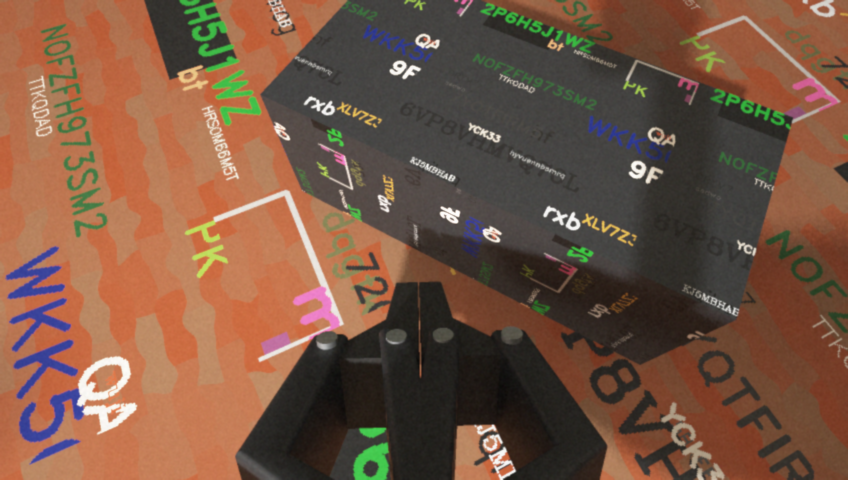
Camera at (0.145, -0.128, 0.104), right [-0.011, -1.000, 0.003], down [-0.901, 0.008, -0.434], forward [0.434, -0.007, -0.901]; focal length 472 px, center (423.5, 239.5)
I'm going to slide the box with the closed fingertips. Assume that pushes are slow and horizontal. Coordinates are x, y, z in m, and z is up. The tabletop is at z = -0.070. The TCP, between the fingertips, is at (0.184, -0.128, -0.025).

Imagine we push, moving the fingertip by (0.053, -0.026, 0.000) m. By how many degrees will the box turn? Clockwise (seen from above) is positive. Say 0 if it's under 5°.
0
